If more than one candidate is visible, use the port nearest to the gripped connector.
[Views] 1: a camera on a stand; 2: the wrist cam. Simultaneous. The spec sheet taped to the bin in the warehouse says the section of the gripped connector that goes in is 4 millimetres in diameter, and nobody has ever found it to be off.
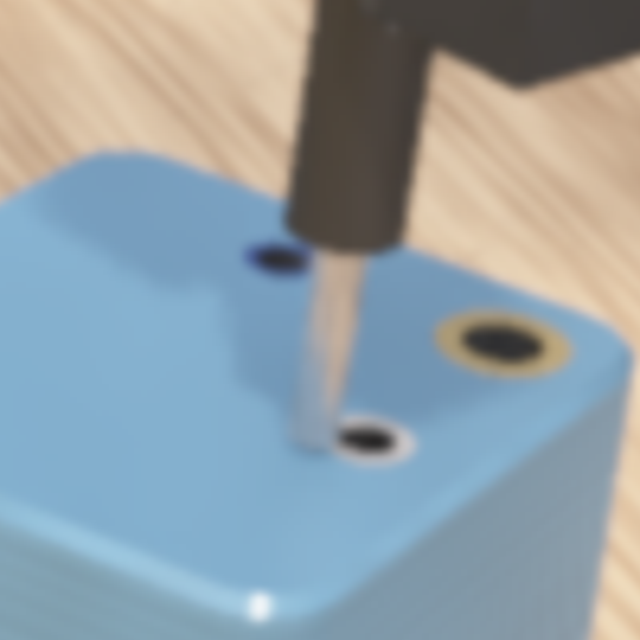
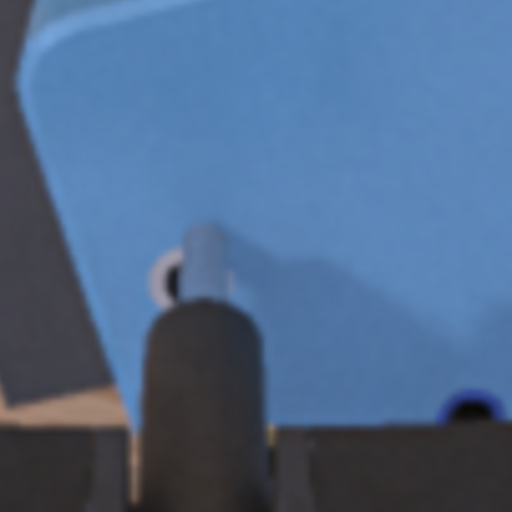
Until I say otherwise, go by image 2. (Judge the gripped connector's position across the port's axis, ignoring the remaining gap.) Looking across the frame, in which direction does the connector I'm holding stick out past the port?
To the right.
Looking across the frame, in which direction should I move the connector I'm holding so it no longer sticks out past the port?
To the left.
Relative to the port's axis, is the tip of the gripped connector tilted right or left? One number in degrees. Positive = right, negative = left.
0
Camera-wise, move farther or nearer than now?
Farther
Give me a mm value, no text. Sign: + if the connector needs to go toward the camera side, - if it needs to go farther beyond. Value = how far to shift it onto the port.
-5
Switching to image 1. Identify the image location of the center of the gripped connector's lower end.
x=312, y=441
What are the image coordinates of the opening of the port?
x=367, y=440
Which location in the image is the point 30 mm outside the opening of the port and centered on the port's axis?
x=417, y=82
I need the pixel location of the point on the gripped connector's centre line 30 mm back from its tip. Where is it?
x=366, y=81
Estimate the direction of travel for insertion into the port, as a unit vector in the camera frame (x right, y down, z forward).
[-0.15, 0.93, 0.34]
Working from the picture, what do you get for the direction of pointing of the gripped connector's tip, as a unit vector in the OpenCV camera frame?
[-0.16, 0.93, 0.34]
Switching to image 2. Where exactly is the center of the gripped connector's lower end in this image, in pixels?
x=205, y=240
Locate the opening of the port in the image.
x=189, y=283
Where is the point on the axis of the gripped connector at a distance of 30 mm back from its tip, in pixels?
x=202, y=436
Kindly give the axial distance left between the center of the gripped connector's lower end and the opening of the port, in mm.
1 mm
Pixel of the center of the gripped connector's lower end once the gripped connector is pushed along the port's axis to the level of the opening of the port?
x=205, y=236
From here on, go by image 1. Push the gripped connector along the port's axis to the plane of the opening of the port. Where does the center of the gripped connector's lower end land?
x=311, y=449
